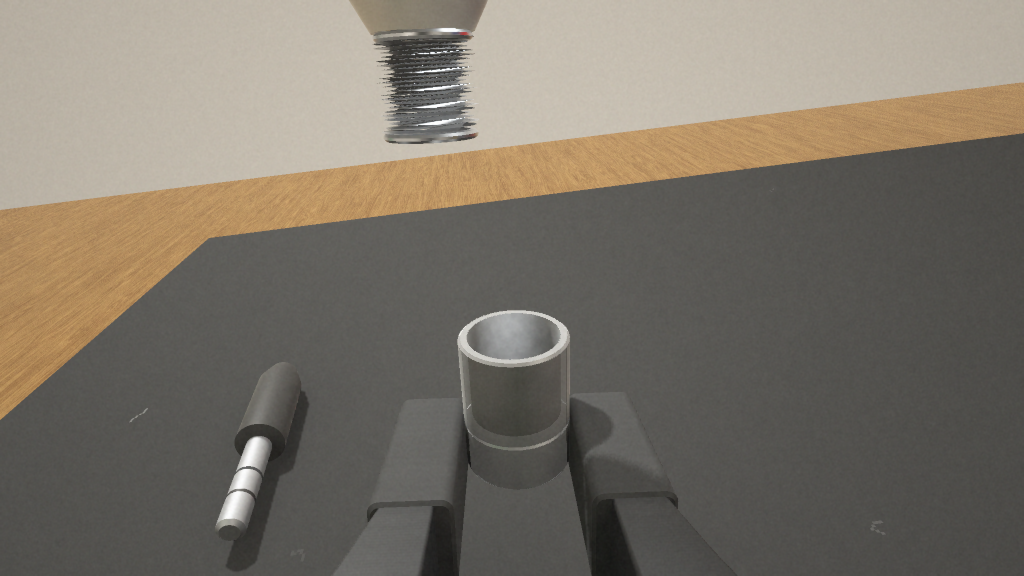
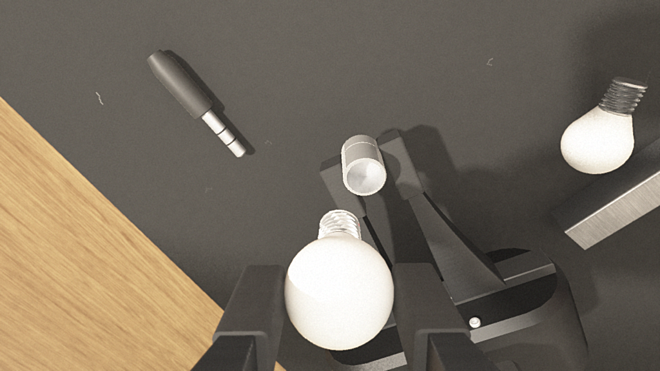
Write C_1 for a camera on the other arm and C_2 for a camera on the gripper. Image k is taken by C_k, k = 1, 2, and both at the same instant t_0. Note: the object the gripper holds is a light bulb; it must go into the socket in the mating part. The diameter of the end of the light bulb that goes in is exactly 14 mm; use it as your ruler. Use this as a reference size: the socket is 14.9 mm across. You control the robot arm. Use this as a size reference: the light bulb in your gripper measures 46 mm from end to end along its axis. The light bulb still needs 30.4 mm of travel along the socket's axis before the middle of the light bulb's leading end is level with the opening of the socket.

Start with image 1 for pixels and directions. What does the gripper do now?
Swing the light bulb's rear end 5 degrees toward the camera, pivoting on its leading end. Move the light bulb 10.2 mm right and 4.3 mm toward the camera. Then guide it straight in.
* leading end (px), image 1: (431,138)
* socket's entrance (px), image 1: (513,334)
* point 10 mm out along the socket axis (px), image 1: (511,276)
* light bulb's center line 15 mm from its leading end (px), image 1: (422,24)
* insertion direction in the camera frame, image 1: [0.04, 0.91, 0.41]
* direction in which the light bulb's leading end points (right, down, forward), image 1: [0.04, 0.94, 0.33]
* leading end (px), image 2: (339,225)
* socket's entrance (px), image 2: (364,177)
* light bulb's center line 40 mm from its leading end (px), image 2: (338,315)
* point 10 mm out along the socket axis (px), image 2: (367,190)
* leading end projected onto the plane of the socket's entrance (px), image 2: (337,180)
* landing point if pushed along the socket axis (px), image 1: (449,326)
